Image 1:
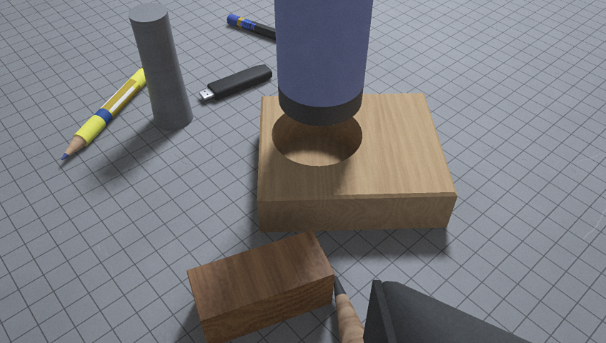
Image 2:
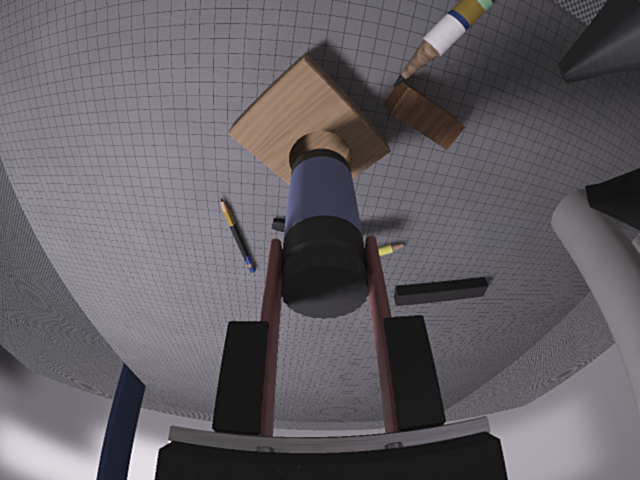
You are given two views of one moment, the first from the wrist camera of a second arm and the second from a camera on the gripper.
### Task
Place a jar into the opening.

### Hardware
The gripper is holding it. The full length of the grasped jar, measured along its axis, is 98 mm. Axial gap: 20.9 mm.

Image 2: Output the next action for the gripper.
It's lined up and straight, so slide it straight in.
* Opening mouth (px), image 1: [317, 133]
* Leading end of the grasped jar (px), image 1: [320, 101]
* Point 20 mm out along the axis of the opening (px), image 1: [317, 102]
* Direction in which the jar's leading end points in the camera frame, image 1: [0.00, 0.69, 0.72]
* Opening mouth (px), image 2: [320, 160]
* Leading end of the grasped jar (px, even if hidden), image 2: [321, 173]
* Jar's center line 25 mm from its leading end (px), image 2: [321, 195]
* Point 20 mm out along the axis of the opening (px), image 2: [321, 174]
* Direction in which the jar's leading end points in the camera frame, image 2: [-0.01, -0.69, 0.73]
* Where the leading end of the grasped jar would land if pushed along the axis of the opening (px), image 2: [320, 158]
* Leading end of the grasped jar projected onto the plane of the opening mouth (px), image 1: [319, 134]
